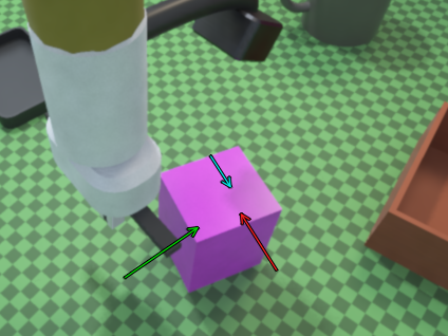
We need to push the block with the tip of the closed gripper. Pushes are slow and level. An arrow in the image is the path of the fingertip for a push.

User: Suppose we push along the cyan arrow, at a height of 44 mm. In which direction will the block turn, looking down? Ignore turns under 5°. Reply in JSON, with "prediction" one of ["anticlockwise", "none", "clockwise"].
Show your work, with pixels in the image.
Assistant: The push goes from (210, 156) to (230, 186).
In the image, it goes mostly down.
The center of mass is at (212, 221). Projected to the push's height, it's at (213, 217).
The push's line passes right of the center of mass.
Pushing down, right of the center of mass, turns it clockwise.
Answer: {"prediction": "clockwise"}
